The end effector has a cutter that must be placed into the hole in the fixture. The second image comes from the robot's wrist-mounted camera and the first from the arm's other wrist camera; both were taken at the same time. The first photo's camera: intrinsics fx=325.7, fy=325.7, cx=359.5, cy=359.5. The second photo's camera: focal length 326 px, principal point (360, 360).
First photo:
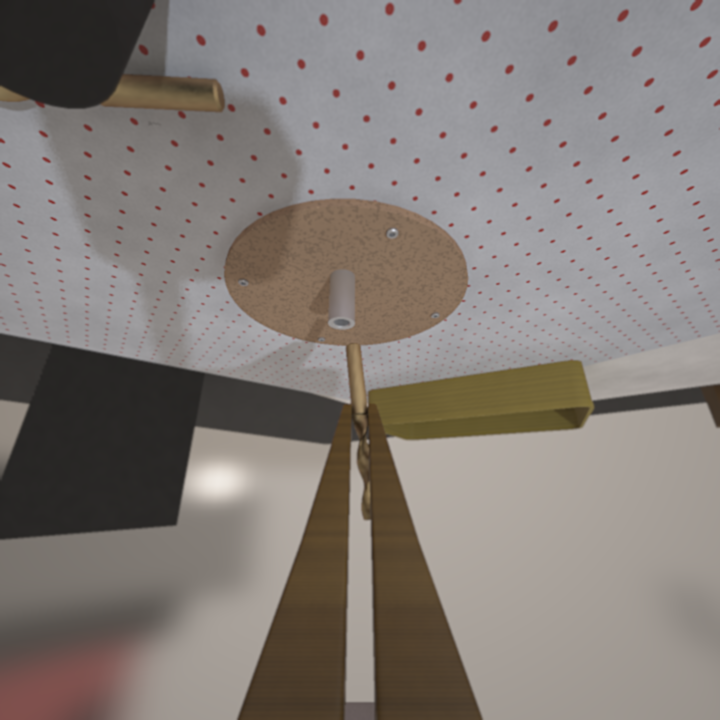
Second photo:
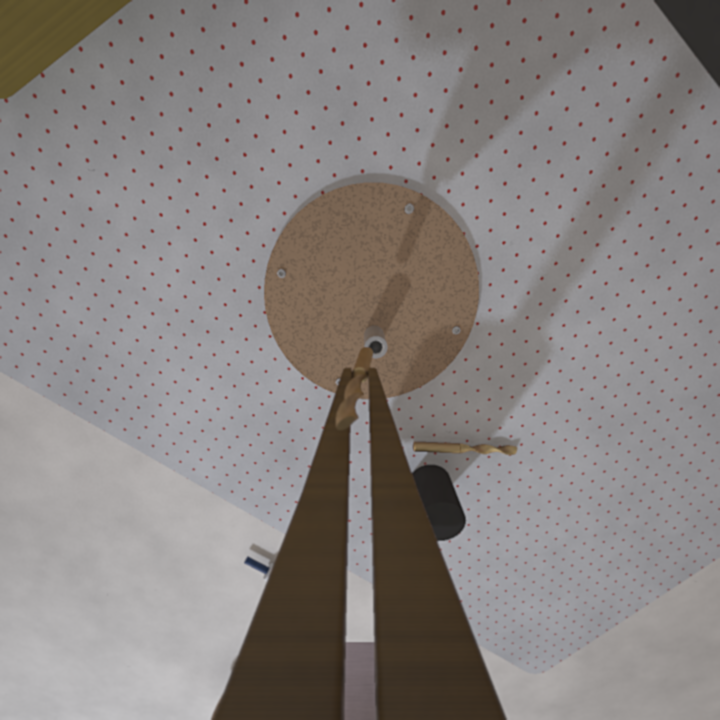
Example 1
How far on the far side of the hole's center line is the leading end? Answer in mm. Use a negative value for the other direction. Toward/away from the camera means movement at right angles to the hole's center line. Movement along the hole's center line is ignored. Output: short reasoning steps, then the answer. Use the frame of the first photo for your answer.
The first photo: leading end at (352, 345), hole at (341, 323)
The second photo: leading end at (366, 353), hole at (375, 347)
Let g be the gap along the axis, d the offset away from the first photo's camera, and s the offset to the right in the first photo
s ≈ 4.6 mm
In the first photo it looks 8.3 mm out along the axis: 0.88 g + 0.47 d - 0.01 s = 8.3
In the second photo it looks 1.7 mm out along the axis: 0.29 g - 0.94 d - 0.2 s = 1.7
Solving: g = 9.4 mm, d = 0.1 mm
So: 0.1
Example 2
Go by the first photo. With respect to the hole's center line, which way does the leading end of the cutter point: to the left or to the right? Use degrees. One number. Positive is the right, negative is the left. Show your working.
Leading end at (352, 345)
50 mm back along its center line: (367, 483)
If it were straight, that would be at (351, 484)
The difference has a component of 15.9 px to the right
At about 3.03 px/mm, that's 15.9 / 3.03 = 5.2 mm
Its back end leans asin(5.2 / 50) = 6° that way, so its leading end points to the left
So: -6
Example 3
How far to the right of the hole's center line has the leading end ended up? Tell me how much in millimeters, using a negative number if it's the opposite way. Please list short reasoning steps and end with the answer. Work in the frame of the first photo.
Leading end at (352, 345), hole at (341, 323)
Gap along the axis ≈ 9.4 mm
Pushed straight in, it lands at (353, 323)
Its miss has a component of 11.6 px to the right
Scale that way ≈ 2.54 px/mm
Offset = 11.6 / 2.54 = 4.6 mm
So: 4.6
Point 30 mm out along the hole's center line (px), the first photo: (339, 397)
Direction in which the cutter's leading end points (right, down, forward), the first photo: [-0.10, -0.93, 0.35]
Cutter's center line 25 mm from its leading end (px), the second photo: (360, 373)
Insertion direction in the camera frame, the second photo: [0.00, -0.32, 0.95]
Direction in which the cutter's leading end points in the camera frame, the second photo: [0.10, -0.31, 0.94]
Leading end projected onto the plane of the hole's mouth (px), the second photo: (365, 346)
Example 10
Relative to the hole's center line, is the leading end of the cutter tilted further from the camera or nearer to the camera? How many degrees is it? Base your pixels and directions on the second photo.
1° further
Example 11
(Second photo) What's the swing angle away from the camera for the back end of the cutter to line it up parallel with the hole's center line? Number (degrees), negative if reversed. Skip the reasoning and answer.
1
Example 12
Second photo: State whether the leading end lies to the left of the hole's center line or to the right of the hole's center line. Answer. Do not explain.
Left
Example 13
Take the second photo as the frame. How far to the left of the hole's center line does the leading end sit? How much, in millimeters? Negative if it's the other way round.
4.5
